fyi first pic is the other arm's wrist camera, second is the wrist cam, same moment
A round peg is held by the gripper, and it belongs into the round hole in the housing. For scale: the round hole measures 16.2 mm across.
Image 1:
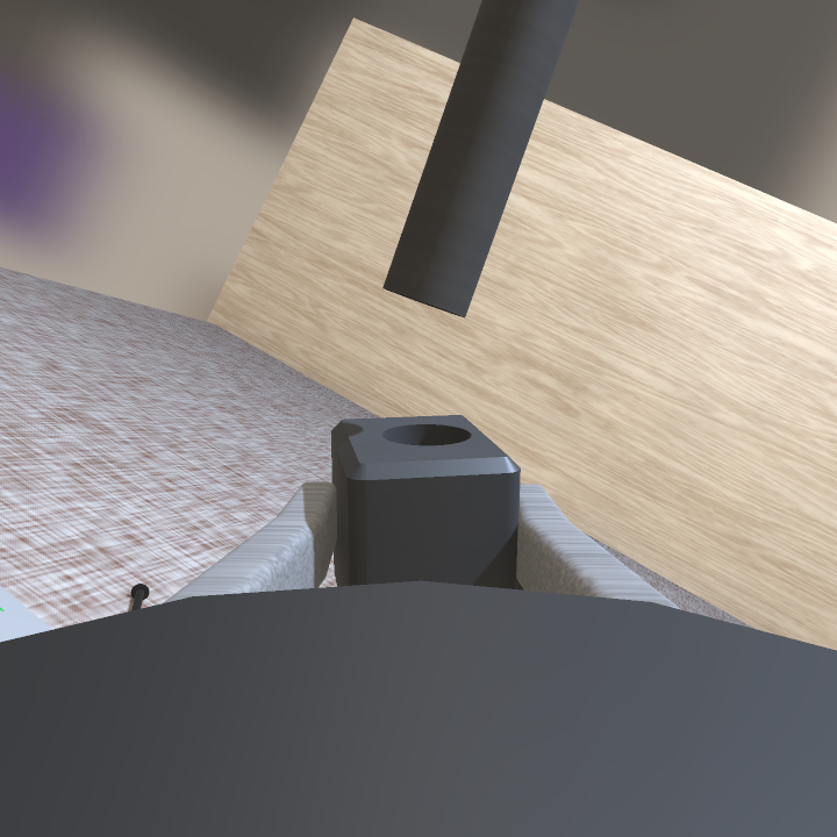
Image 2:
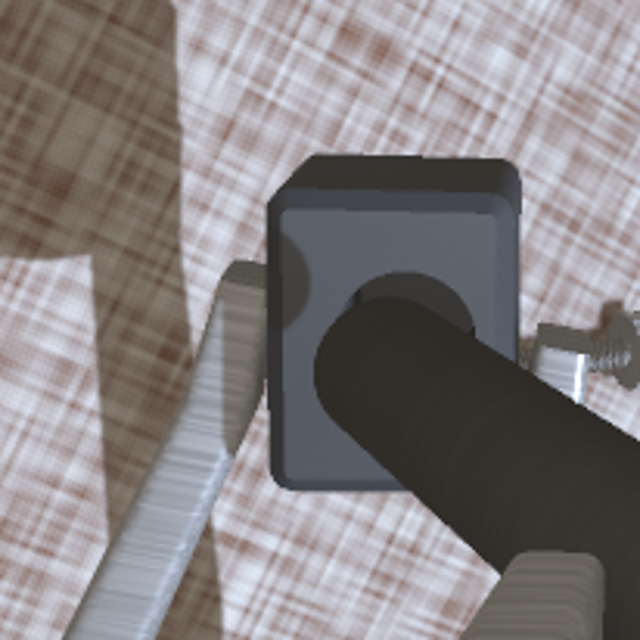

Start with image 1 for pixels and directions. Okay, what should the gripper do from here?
Swing the round peg's back end 19° left and 6° toward the camera, pivoting on its tip. Shift the round peg 0.6 mm right and 2.1 mm toward the camera. Then slide it straight in.
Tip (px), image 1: (424, 303)
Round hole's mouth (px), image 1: (426, 434)
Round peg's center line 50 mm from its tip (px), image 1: (523, 21)
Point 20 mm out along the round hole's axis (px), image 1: (427, 323)
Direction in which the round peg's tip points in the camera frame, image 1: [-0.33, 0.93, 0.12]
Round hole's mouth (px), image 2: (405, 339)
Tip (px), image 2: (386, 369)
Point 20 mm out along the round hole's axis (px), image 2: (391, 381)
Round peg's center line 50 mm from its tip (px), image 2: (543, 488)
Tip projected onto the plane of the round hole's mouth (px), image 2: (404, 321)
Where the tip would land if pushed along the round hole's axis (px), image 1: (423, 431)
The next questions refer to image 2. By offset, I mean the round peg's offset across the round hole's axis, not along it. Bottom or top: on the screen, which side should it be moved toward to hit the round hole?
bottom
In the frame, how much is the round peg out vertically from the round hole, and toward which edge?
2.1 mm, toward the top edge
